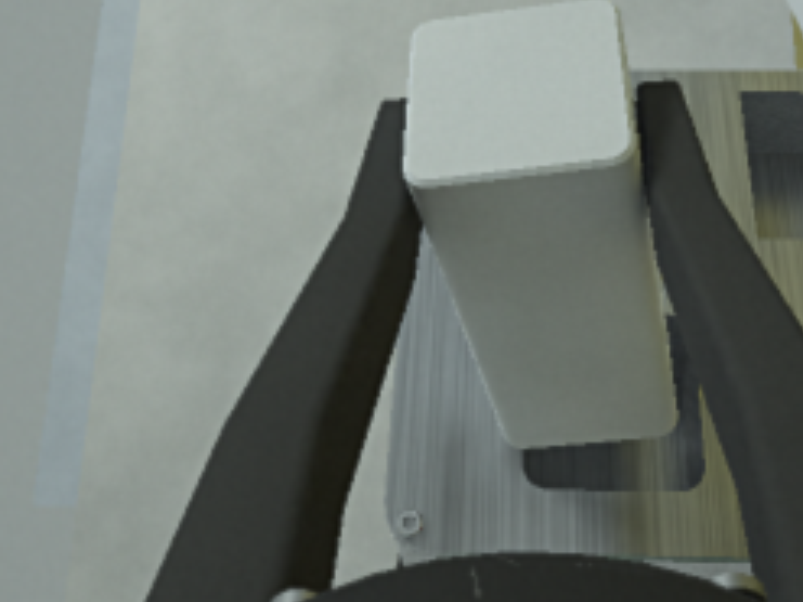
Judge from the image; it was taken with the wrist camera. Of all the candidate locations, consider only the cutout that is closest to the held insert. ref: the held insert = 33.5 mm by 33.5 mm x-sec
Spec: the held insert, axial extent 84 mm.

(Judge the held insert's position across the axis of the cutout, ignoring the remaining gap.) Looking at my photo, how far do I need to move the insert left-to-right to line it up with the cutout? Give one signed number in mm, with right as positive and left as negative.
+6 mm
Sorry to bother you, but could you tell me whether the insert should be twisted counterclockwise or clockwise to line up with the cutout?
Clockwise
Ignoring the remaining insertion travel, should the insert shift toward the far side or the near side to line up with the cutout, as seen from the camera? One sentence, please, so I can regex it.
It should shift toward the near side.
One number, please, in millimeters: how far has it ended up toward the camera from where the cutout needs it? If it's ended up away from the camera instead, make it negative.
-3 mm
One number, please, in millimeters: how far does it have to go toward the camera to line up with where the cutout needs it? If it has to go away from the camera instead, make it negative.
+3 mm
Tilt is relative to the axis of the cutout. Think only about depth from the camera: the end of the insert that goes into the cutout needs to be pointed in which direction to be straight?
Away from the camera
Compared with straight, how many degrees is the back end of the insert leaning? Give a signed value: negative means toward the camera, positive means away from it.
+7°
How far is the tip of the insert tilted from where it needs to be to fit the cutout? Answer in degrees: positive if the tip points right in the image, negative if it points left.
+10°
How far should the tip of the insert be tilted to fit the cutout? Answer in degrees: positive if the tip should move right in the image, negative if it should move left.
-10°
